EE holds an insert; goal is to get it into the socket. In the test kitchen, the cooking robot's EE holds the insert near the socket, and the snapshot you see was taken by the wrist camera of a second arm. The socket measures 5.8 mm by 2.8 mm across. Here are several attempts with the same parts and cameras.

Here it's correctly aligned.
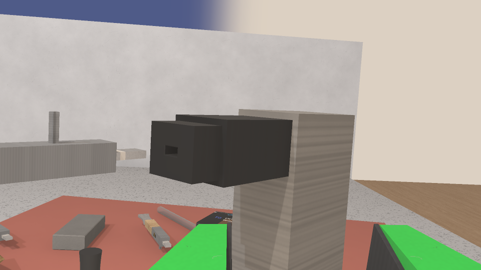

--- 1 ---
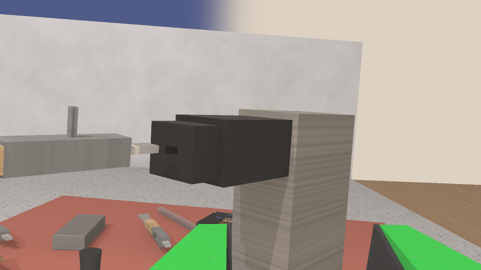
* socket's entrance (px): (170, 151)

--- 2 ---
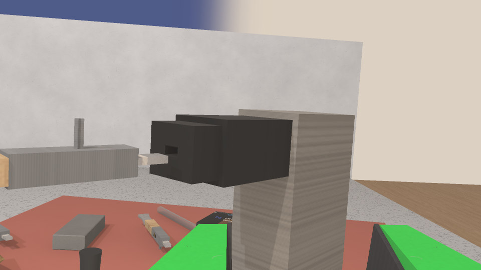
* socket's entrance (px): (170, 151)

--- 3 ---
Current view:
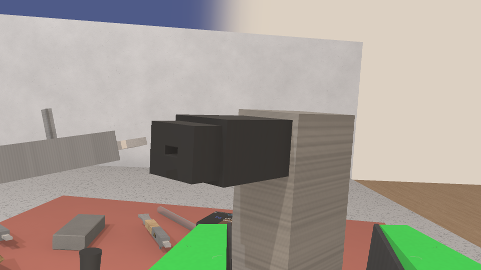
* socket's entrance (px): (170, 151)

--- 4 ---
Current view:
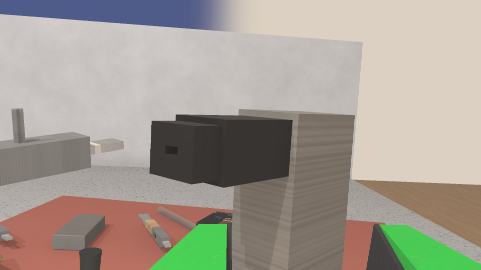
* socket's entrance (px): (170, 151)

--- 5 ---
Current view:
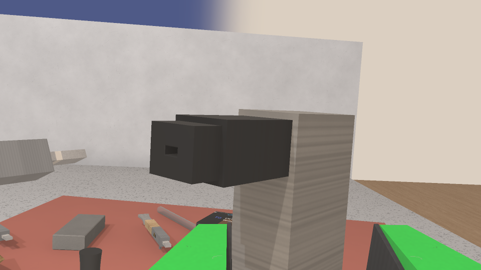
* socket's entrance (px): (170, 151)

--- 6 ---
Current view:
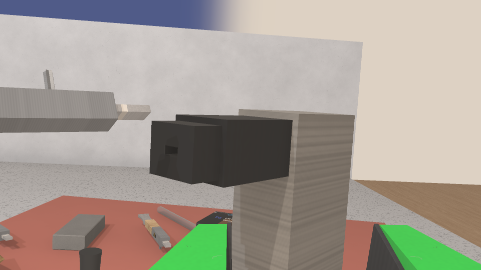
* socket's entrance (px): (170, 151)

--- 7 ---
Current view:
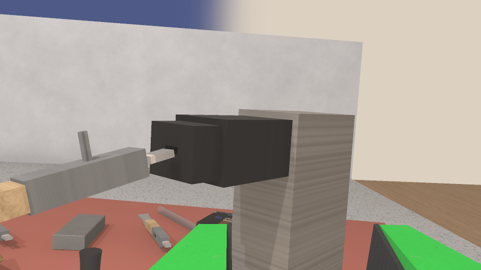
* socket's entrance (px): (170, 151)
